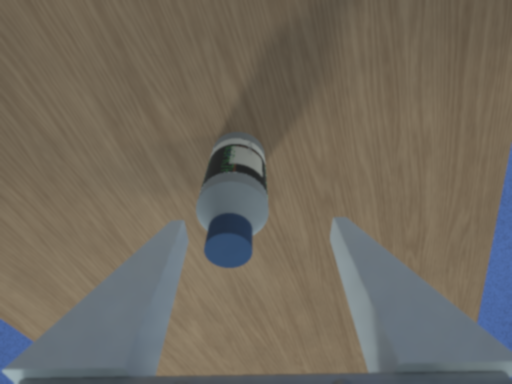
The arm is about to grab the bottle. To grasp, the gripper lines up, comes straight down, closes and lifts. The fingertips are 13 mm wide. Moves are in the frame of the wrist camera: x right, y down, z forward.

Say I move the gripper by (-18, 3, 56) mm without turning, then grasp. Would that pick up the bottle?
Yes

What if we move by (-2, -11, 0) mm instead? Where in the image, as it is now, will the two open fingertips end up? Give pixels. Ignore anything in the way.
(181, 204) and (325, 201)

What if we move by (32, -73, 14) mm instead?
(258, 76) and (388, 73)
